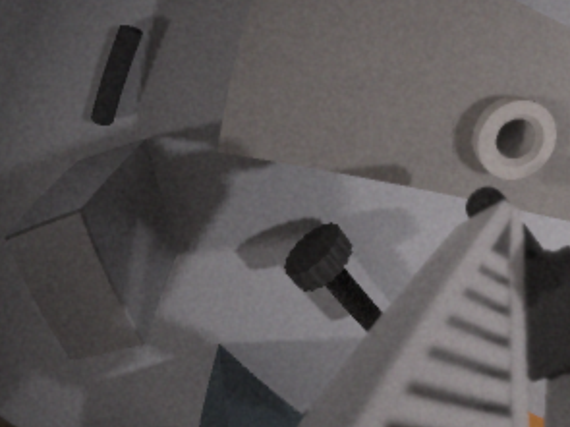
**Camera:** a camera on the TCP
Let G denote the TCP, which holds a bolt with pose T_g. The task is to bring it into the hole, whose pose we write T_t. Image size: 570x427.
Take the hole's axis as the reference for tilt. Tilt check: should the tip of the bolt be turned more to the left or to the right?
left

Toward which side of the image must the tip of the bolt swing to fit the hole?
Left

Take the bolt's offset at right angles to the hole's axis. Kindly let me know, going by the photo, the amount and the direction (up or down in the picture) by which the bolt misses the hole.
Down, 7 mm

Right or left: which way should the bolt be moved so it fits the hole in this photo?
right

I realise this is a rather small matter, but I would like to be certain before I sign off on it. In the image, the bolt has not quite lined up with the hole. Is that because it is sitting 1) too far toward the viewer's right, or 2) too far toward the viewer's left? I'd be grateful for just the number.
2

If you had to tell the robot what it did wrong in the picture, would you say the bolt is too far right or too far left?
I'd say it's too far left.
